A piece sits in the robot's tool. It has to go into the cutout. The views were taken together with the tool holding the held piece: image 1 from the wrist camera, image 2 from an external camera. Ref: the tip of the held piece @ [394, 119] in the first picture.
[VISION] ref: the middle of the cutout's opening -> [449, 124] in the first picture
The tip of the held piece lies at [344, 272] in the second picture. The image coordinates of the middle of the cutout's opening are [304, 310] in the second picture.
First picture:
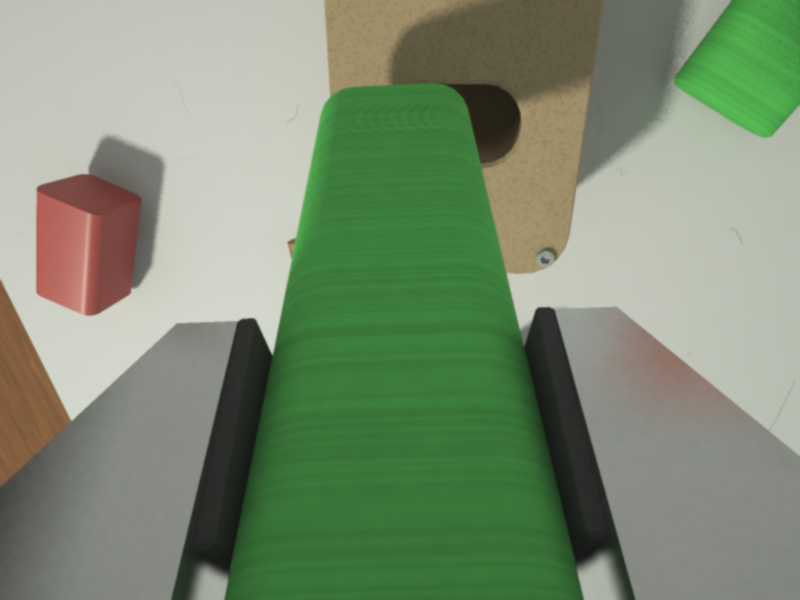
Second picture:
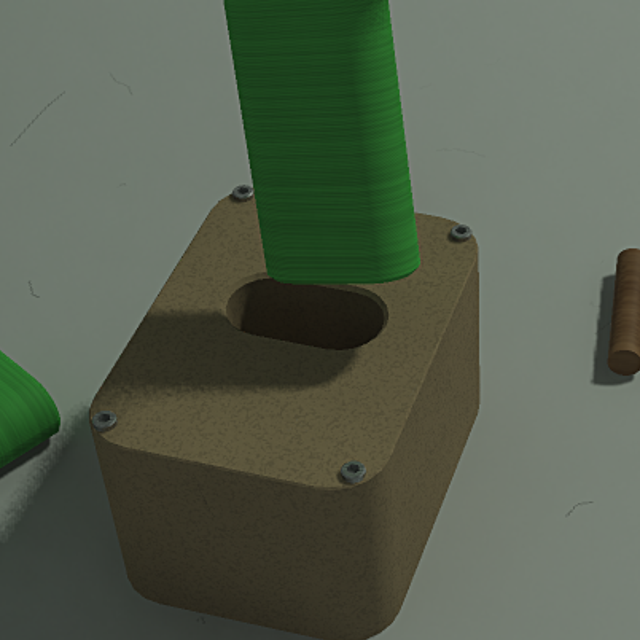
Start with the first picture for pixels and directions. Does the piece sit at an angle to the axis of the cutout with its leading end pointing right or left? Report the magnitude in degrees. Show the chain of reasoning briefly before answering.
Leading end at [394, 119]
50 mm back along its center line: [396, 271]
If it were straight, that would be at [318, 159]
The difference has a component of 66.2 px right
At about 6.58 px/mm, that's 66.2 / 6.58 = 10.1 mm
Its back end leans asin(10.1 / 50) = 12° that way, so its leading end points left
Answer: left, 12 degrees
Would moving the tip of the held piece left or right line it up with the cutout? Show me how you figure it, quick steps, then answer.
Leading end at [394, 119], cutout at [449, 124]
Gap along the axis ≈ 15.4 mm
Pushed straight in, it lands at [406, 113]
Its miss has a component of 43.0 px left
Scale that way ≈ 3.94 px/mm
Offset = 43.0 / 3.94 = 10.9 mm
Answer: right
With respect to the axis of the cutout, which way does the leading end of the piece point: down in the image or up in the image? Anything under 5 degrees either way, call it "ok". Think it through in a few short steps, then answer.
Leading end at [394, 119]
50 mm back along its center line: [396, 271]
If it were straight, that would be at [318, 159]
The difference has a component of 115.4 px down in the image
At about 6.6 px/mm, that's 115.4 / 6.6 = 17.5 mm
Its back end leans asin(17.5 / 50) = 20° that way, so its leading end points up in the image
Answer: up
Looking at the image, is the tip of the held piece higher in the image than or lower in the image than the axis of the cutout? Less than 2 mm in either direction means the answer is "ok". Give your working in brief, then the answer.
Leading end at [394, 119], cutout at [449, 124]
Gap along the axis ≈ 15.4 mm
Pushed straight in, it lands at [406, 113]
Its miss has a component of 10.7 px up in the image
Scale that way ≈ 4.21 px/mm
Offset = 10.7 / 4.21 = 2.5 mm
Answer: higher
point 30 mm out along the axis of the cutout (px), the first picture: [432, 142]
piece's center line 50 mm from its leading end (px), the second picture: [309, 31]
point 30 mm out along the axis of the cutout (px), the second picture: [292, 200]
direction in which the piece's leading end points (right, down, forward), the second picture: [0.08, 0.92, 0.39]
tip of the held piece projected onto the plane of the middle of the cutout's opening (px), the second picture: [348, 327]
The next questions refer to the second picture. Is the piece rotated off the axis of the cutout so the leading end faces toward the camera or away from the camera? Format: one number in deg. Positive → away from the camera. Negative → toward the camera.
-24
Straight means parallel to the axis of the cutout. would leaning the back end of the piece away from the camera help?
no
